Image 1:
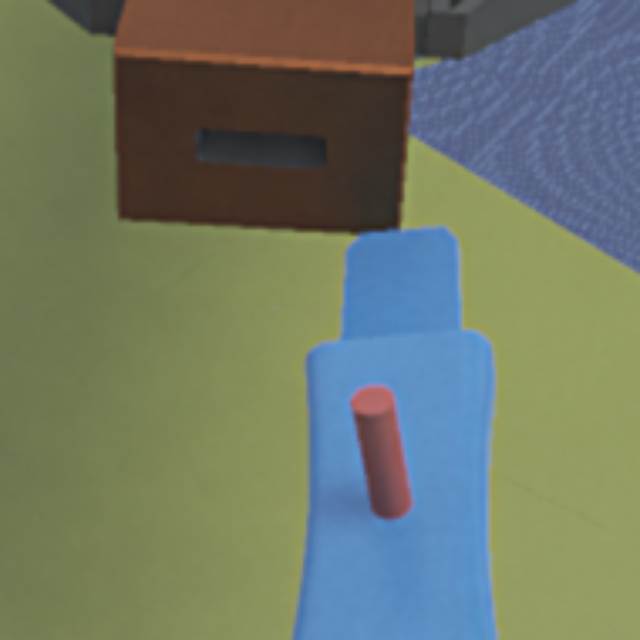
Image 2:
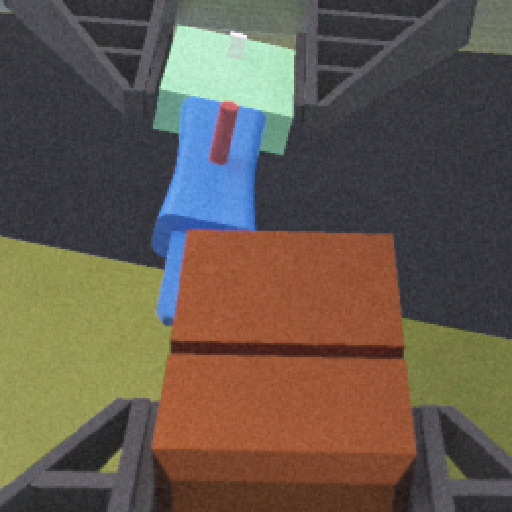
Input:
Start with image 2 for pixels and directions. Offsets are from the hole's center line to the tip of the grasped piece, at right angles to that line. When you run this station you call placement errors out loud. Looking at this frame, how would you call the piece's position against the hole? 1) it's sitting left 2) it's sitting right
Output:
1
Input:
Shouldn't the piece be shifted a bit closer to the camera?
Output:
Yes
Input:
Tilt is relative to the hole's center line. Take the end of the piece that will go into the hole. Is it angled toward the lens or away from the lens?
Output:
Toward the lens
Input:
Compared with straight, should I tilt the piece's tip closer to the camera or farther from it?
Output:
Farther from the camera.
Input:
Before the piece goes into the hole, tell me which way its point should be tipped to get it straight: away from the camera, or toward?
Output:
Away
